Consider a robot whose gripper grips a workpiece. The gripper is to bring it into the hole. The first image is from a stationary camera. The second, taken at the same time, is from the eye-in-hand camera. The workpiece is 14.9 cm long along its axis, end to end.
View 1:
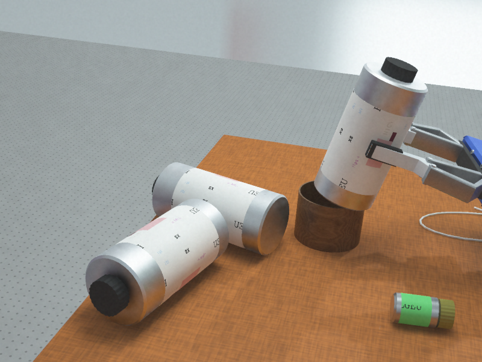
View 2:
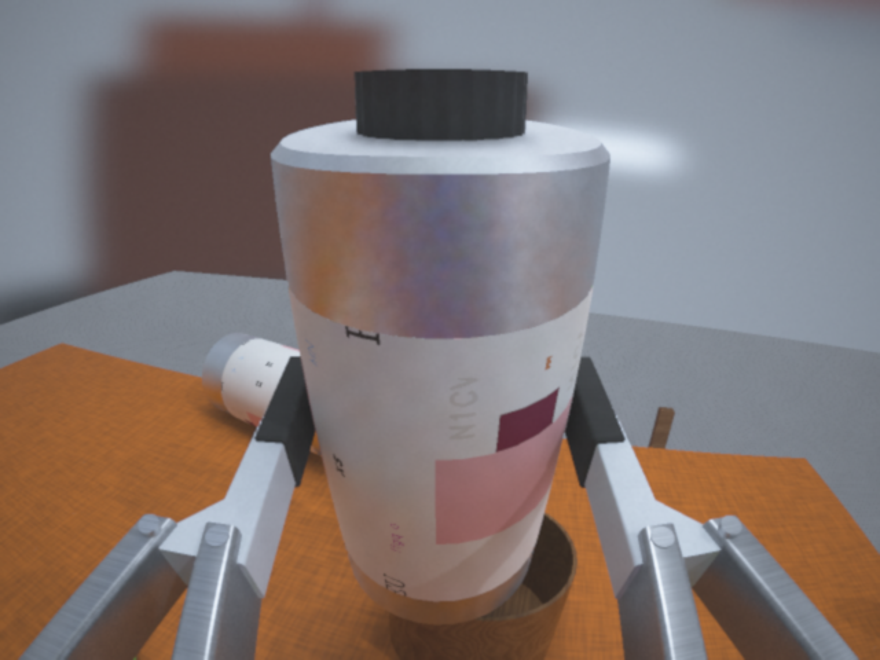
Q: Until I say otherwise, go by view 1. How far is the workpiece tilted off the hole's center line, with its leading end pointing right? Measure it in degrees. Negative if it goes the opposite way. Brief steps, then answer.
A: Leading end at x=342, y=194
50 mm back along its center line: x=361, y=153
If it were straight, that would be at x=348, y=150
The difference has a component of 12.6 px right
At about 0.99 px/mm, that's 12.6 / 0.99 = 12.7 mm
Its top leans asin(12.7 / 50) = 15° that way, so its leading end points left
Answer: -15

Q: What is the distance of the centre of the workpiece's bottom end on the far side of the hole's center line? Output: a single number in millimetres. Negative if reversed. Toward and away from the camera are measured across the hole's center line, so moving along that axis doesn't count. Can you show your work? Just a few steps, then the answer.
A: View 1: leading end at x=342, y=194, hole at x=332, y=193
View 2: leading end at x=439, y=545, hole at x=484, y=547
Let g be the gap along the axis, d the offset away from view 1's camera, and s the offset to the right in view 1
s ≈ 10.6 mm
In view 1 it looks 0.7 mm out along the axis: 0.91 g + 0.41 d = 0.7
In view 2 it looks -16.0 mm across the axis (right is positive): 1.0 d + 0.02 s = -16.0
Solving: g = 8.1 mm, d = -16.2 mm
Answer: -16.2

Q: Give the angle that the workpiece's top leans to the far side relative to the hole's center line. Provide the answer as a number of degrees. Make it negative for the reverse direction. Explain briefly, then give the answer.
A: If it were straight, the workpiece would be seen about 66° from end-on
It's seen about 66° from end-on
Its top leans 66 - 66 = 0°
Answer: 0
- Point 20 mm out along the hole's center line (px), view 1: x=334, y=176
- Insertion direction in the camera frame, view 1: [-0.07, 0.91, 0.40]
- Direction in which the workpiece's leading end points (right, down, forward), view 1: [-0.31, 0.84, 0.44]
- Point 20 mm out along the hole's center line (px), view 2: x=490, y=508
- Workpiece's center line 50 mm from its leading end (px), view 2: x=440, y=452
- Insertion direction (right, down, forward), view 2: [-0.06, 0.95, 0.29]
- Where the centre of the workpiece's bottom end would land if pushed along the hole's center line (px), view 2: x=438, y=560
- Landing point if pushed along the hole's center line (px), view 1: x=341, y=201

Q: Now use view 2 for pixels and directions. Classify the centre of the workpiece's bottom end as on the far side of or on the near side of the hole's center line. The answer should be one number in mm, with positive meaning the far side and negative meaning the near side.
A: -9.9

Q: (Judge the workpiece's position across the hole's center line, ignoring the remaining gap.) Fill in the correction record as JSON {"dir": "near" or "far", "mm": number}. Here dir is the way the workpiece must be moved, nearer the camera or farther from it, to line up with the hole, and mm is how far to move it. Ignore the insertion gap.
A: {"dir": "far", "mm": 9.9}
